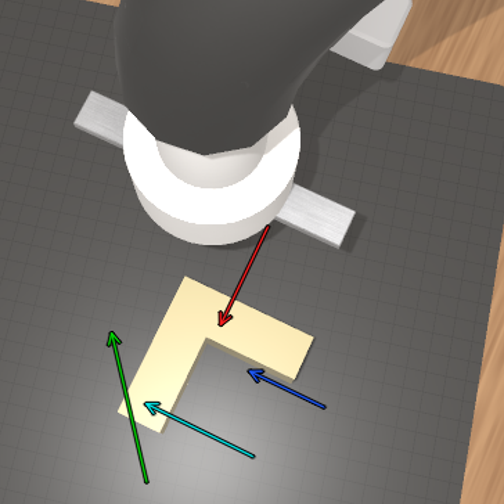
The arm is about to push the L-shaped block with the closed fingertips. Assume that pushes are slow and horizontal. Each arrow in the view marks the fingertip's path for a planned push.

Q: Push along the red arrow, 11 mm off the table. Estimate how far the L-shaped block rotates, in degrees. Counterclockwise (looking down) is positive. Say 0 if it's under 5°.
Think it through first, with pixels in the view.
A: The push goes from (267, 226) to (220, 324).
In the view, it goes mostly down.
The center of mass is at (207, 349).
The push's line passes through the center of mass.
Pushing down, through the center of mass, slides it with almost no turn.
Answer: 0
